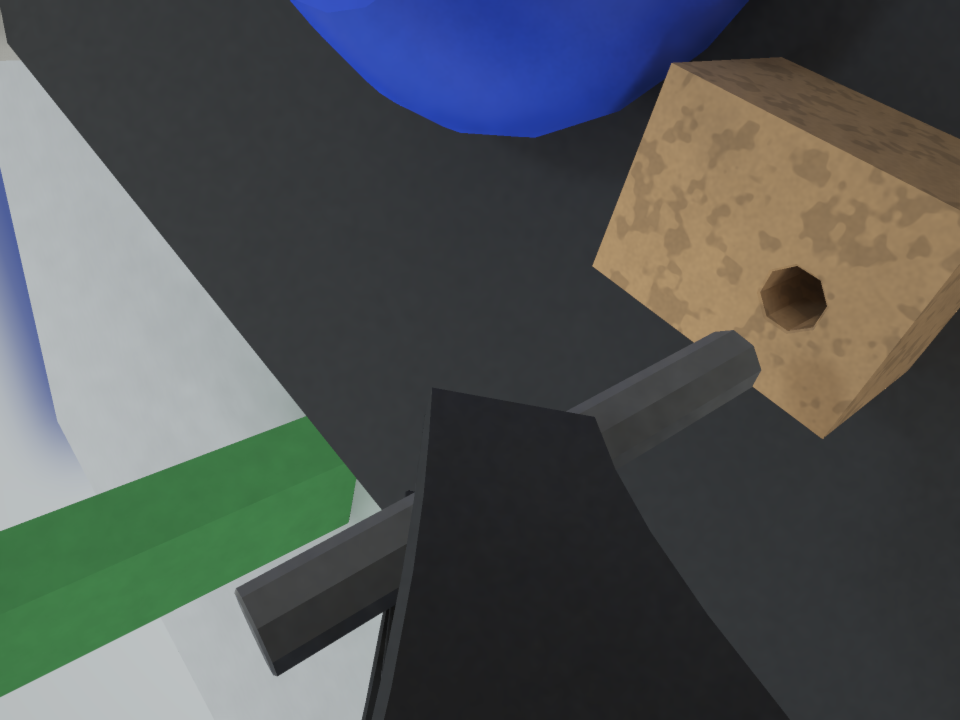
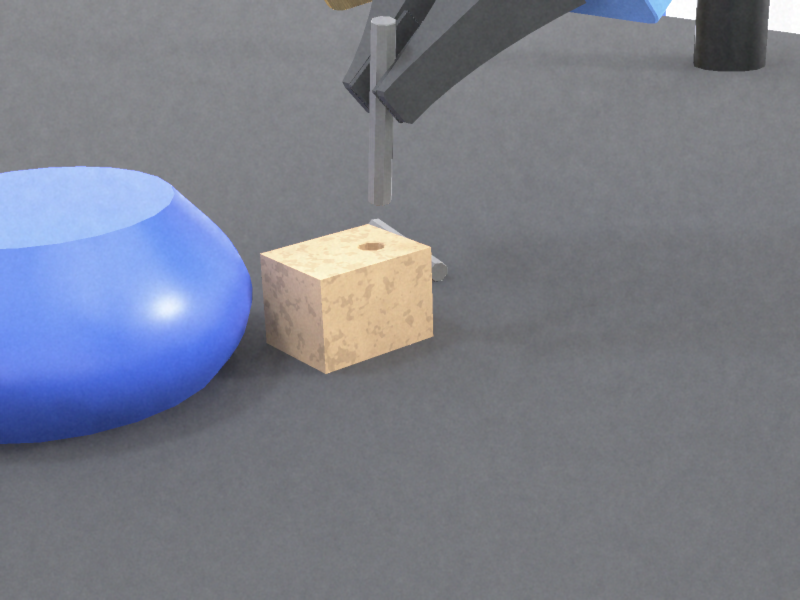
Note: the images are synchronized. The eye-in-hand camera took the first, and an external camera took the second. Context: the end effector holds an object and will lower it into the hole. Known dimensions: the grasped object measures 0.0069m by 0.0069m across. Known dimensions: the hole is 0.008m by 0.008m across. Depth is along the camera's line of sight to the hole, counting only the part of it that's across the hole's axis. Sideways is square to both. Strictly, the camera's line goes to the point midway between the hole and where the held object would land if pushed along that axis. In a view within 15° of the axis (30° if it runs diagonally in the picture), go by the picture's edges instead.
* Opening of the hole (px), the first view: [791, 299]
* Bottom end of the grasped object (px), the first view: [734, 358]
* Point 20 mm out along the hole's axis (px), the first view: [704, 342]
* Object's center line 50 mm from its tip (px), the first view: [339, 584]
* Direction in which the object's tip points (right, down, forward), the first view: [0.82, -0.38, 0.44]
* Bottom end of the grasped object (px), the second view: [379, 200]
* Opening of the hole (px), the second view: [371, 246]
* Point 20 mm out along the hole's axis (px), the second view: [368, 184]
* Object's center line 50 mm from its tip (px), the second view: [383, 45]
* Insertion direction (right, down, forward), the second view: [0.03, 0.93, 0.36]
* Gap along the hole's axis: 15 mm
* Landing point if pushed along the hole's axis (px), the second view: [381, 246]
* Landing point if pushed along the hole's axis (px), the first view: [795, 324]

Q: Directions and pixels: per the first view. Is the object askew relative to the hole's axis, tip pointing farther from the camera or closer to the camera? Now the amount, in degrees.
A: Closer, 11°

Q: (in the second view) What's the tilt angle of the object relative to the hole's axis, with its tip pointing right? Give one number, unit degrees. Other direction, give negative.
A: -3

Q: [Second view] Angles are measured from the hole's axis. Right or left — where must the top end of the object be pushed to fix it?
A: It must be pushed to the left.

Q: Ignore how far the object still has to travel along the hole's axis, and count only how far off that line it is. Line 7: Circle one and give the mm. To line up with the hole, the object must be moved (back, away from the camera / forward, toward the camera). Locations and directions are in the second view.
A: Back, away from the camera, 1 mm

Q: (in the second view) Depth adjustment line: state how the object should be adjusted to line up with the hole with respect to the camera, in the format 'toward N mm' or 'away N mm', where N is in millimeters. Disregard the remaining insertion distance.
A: away 1 mm
